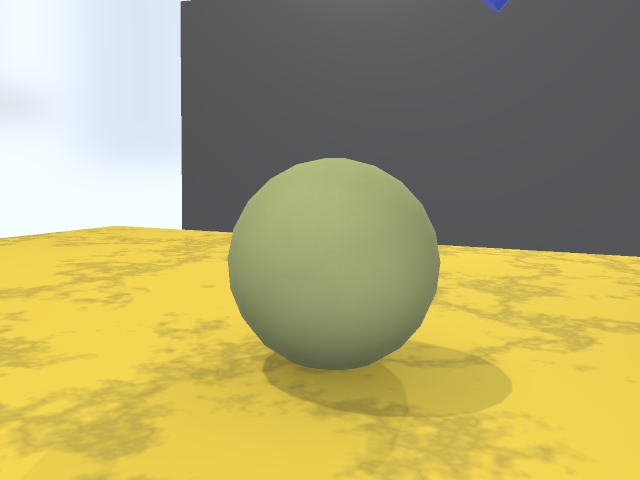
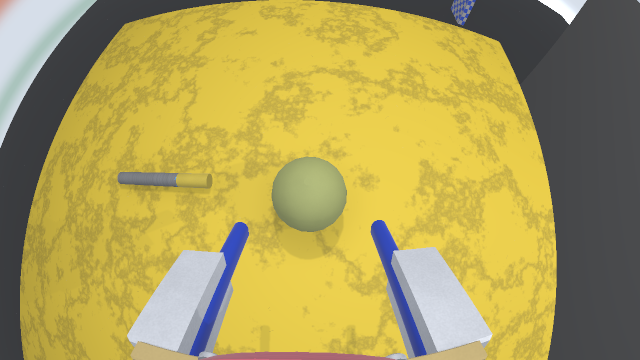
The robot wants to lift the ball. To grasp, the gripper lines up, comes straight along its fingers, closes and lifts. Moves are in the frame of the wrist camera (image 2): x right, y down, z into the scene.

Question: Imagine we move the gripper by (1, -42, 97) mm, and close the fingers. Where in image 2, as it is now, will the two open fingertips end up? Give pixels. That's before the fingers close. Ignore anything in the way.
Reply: (280, 161) and (349, 160)

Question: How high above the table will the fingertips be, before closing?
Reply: 48 mm

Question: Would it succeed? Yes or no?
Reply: No

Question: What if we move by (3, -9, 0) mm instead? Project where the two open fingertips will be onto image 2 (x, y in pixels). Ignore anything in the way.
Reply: (253, 213) and (376, 211)

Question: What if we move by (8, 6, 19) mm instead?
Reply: (271, 233) and (377, 231)

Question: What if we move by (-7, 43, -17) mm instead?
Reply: (233, 318) and (358, 320)

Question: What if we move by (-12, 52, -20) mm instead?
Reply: (223, 334) and (349, 338)

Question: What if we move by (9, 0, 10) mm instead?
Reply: (269, 227) and (382, 224)

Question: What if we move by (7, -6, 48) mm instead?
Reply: (277, 208) and (367, 206)

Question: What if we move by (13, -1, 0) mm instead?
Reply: (274, 229) and (395, 226)

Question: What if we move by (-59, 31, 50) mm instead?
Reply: (197, 252) and (273, 255)
